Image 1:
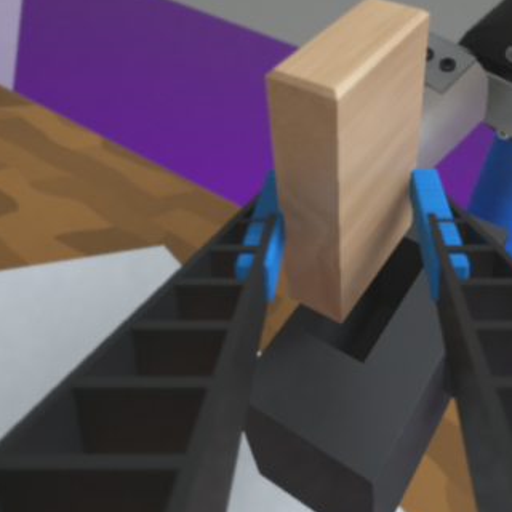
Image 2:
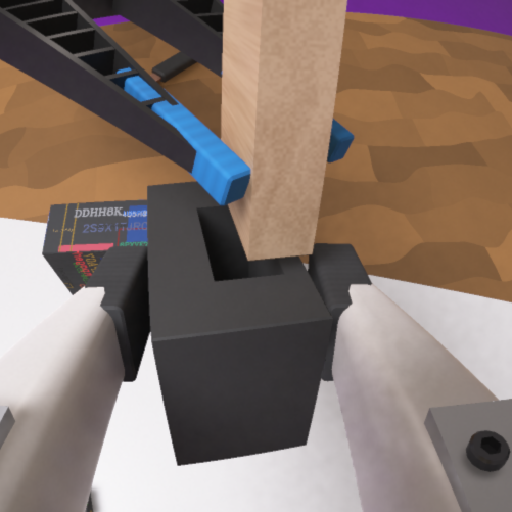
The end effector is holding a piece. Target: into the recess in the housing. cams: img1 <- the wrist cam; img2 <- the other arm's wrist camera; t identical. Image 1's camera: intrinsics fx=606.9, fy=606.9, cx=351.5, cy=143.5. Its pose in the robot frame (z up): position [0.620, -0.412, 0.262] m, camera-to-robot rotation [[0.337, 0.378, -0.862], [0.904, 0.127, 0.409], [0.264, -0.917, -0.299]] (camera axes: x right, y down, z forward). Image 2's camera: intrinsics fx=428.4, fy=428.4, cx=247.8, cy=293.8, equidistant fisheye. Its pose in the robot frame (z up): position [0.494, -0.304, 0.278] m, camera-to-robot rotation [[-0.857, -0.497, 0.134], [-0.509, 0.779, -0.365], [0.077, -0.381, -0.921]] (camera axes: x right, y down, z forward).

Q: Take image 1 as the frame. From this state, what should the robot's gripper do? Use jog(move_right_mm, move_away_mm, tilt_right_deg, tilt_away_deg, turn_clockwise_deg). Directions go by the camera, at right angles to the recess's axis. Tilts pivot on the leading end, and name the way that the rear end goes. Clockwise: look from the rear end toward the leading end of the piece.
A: jog(4.2, -4.0, -2, -4, 1)
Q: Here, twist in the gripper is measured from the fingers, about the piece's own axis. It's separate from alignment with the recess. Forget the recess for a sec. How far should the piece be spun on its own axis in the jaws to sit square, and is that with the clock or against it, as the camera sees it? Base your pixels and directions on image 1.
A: 31 degrees against the clock
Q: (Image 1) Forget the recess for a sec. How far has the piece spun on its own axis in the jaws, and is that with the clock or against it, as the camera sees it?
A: 31 degrees with the clock
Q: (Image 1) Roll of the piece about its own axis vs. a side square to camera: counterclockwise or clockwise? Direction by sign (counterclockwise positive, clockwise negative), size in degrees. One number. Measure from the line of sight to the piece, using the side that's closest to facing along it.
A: -30
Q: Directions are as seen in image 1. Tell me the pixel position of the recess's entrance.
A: [373, 288]
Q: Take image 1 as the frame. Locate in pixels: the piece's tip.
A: [353, 261]
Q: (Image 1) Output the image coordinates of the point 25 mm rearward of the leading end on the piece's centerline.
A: [353, 178]
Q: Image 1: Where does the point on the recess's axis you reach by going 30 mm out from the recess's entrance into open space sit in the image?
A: [371, 198]
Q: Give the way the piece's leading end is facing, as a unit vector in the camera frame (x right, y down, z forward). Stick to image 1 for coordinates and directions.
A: [0.00, 0.78, 0.62]
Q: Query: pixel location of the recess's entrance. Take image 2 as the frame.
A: [234, 236]
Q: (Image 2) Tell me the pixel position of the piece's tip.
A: [260, 218]
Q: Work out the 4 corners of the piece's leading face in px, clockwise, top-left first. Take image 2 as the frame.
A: [224, 189], [267, 186], [305, 255], [251, 260]
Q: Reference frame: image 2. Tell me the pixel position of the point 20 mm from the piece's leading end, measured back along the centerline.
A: [266, 135]
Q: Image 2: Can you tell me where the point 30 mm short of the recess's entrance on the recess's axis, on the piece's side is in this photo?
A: [235, 108]
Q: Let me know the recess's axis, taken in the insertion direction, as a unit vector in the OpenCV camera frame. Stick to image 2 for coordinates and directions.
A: [-0.02, 0.79, 0.61]
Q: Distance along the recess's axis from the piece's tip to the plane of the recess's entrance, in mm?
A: 4.8 mm
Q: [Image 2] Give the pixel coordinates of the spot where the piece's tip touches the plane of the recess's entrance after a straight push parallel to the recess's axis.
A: [260, 237]
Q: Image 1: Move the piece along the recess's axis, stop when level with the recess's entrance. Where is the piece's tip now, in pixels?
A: [354, 274]
